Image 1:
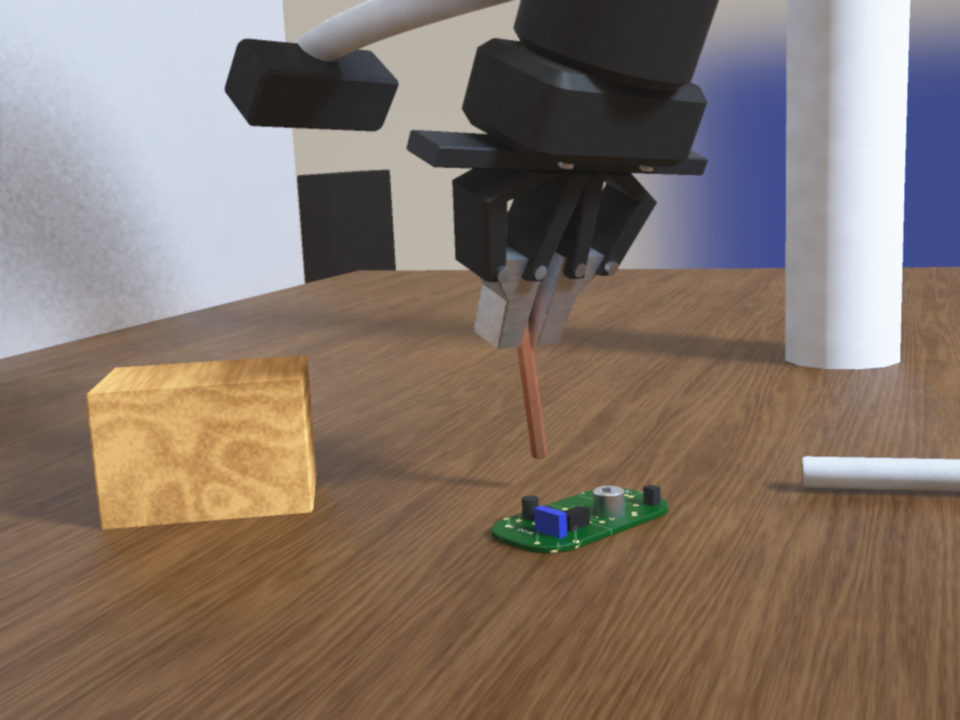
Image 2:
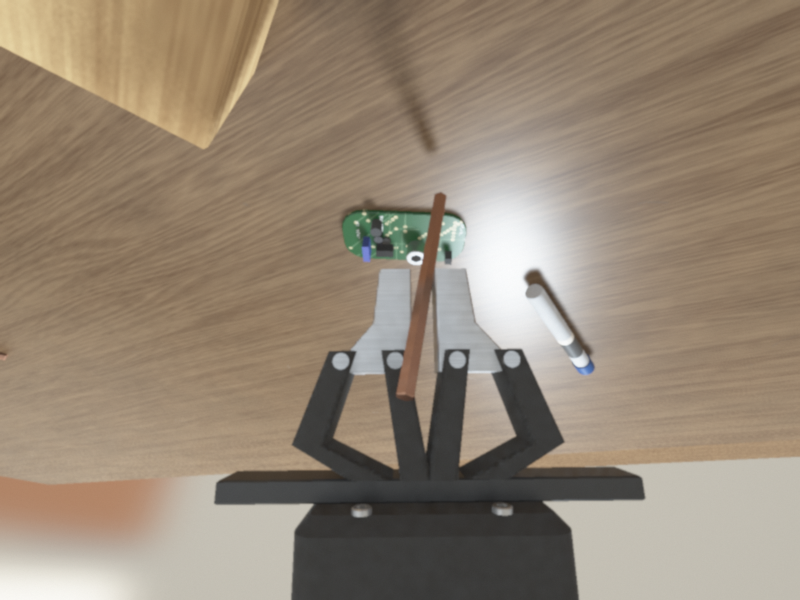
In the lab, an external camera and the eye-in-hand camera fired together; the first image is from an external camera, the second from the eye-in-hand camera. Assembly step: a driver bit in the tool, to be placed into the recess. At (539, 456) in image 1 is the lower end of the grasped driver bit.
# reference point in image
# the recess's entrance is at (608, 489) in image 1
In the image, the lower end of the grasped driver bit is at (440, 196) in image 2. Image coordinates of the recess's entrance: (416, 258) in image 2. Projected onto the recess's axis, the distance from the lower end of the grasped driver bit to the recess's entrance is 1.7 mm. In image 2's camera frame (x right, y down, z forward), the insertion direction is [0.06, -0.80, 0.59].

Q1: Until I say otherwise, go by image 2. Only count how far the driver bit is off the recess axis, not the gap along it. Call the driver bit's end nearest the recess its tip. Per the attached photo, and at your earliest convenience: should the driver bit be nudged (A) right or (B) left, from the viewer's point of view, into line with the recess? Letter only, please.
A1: B

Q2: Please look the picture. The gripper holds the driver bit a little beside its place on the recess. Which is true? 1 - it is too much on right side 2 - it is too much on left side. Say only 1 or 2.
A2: 1

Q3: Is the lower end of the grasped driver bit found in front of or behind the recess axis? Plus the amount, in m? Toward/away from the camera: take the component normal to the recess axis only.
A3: In front, 0.0376 m

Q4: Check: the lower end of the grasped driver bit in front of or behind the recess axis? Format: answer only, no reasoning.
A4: In front

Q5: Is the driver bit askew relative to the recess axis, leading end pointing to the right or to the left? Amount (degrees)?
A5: Right, 6.9 degrees

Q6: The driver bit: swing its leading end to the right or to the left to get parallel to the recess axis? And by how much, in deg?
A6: Left, 6.9 degrees

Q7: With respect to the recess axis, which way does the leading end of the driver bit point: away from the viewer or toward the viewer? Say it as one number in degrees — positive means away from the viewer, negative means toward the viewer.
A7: 0.6

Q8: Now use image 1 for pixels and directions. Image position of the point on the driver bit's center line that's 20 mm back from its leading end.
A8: (532, 399)

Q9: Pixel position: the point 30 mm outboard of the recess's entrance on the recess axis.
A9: (605, 392)

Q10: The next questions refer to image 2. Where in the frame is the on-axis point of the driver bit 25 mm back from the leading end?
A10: (432, 242)

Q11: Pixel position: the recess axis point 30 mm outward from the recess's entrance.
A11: (414, 311)

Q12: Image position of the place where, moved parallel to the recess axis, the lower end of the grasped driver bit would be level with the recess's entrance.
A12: (440, 194)

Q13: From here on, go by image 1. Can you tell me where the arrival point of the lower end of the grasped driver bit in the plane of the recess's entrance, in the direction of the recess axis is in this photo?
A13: (540, 461)

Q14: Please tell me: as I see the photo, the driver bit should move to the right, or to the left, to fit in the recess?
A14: To the right

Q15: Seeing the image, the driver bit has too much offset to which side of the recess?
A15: The left
